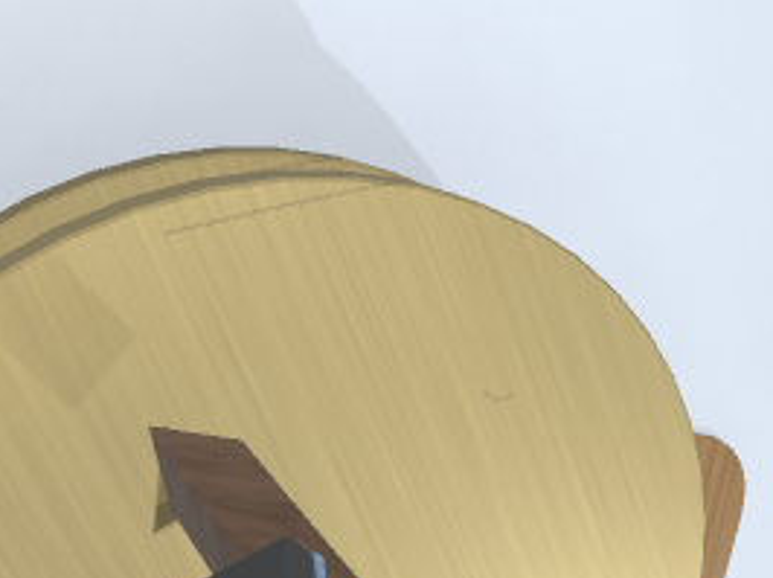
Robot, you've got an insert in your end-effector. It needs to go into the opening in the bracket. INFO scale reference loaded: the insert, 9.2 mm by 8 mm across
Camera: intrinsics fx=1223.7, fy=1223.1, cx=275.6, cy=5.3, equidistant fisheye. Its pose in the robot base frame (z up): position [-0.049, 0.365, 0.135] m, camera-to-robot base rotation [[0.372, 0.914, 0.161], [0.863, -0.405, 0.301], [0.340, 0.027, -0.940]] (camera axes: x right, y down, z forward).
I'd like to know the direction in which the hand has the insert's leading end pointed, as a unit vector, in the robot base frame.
[-0.10, 0.00, -0.99]
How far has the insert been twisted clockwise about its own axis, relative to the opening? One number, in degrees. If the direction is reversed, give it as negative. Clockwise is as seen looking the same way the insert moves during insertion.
-20
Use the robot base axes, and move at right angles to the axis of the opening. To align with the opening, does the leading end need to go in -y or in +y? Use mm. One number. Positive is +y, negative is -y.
0
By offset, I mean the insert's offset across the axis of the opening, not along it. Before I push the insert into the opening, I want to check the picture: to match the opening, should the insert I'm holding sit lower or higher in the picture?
lower
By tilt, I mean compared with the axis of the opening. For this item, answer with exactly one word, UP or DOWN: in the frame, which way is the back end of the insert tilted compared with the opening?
DOWN
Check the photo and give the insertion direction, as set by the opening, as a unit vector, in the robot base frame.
[0.00, 0.00, -1.00]
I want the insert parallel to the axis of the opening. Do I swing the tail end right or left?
left
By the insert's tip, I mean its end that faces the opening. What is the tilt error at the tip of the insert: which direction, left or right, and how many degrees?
Left, 2°
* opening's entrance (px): x=191, y=481
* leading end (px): x=187, y=458
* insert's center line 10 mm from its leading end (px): x=225, y=512
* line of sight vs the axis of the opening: 28°
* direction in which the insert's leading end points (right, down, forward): [-0.37, -0.12, 0.92]
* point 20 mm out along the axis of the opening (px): x=261, y=574
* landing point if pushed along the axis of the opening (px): x=170, y=436
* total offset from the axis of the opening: 5 mm
